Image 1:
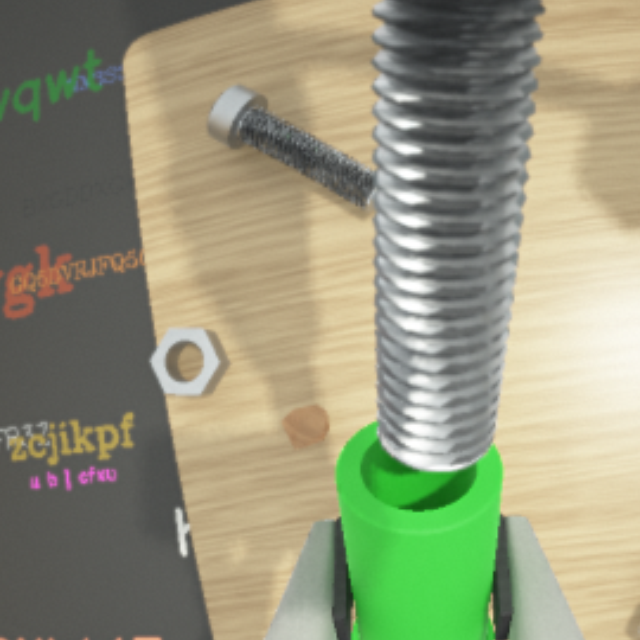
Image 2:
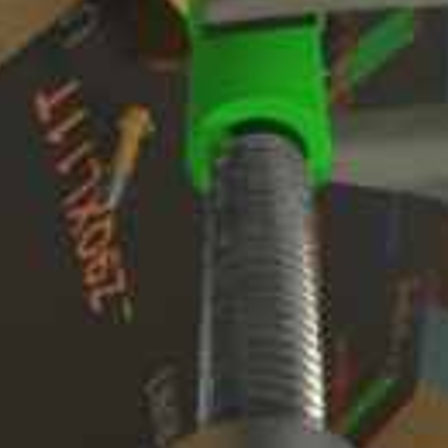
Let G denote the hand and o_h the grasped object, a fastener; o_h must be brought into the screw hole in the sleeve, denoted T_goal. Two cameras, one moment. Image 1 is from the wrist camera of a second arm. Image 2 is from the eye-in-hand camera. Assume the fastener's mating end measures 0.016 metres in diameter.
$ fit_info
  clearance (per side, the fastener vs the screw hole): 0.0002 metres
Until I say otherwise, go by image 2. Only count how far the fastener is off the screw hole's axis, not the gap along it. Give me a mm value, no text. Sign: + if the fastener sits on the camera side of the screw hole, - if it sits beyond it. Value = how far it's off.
2.4
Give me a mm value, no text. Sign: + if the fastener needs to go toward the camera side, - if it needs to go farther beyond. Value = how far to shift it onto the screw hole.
-2.4
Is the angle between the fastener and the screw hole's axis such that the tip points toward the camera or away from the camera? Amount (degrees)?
2 degrees away
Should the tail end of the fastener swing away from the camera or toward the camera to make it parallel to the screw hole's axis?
away
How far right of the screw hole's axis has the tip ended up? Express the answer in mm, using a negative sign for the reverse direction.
0.1
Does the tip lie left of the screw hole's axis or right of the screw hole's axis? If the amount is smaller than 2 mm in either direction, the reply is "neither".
neither
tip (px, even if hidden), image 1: (436, 432)
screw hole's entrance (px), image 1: (419, 466)
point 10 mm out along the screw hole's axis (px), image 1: (417, 413)
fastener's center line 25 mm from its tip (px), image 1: (445, 271)
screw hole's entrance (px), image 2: (258, 158)
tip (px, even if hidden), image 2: (259, 172)
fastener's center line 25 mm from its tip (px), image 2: (260, 277)
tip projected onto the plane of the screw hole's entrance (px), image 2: (259, 146)
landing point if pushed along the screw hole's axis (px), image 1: (436, 467)
